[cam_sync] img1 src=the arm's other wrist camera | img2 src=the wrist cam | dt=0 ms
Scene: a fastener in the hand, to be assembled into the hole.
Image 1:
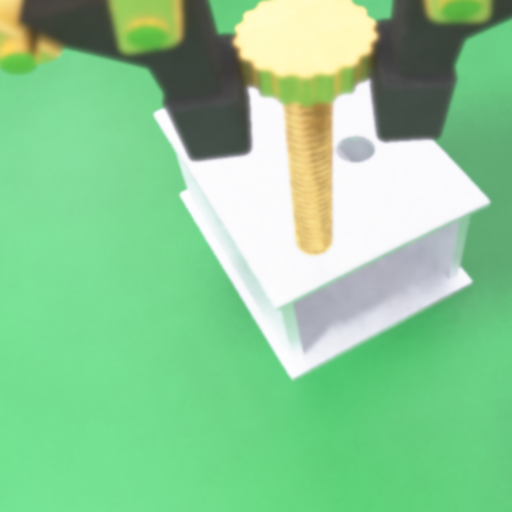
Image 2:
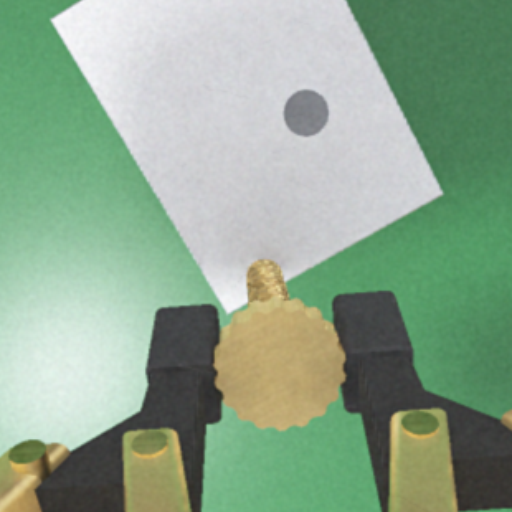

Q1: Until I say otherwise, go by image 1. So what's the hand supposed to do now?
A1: Swing the fastener's tail end 2° left and 4° away from the camera, pivoting on its tip. Move the fastener 10.0 mm right and 32.7 mm away from the camera. Then slide it straight in.
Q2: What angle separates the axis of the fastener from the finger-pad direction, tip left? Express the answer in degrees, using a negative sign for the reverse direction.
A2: 2
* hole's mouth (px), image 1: (355, 149)
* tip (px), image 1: (314, 240)
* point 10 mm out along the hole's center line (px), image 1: (354, 118)
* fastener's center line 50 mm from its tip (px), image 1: (305, 44)
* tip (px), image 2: (264, 276)
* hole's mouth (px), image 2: (306, 113)
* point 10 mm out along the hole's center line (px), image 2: (309, 112)
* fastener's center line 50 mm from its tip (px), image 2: (279, 364)
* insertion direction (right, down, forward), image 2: [-0.01, -0.26, 0.97]
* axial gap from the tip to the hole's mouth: 7.6 mm
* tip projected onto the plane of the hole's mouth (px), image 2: (264, 269)
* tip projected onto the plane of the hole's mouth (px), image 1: (316, 263)
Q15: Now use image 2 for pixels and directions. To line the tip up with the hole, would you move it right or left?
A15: right
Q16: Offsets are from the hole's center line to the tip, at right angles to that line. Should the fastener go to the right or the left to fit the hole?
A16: It should go to the right.
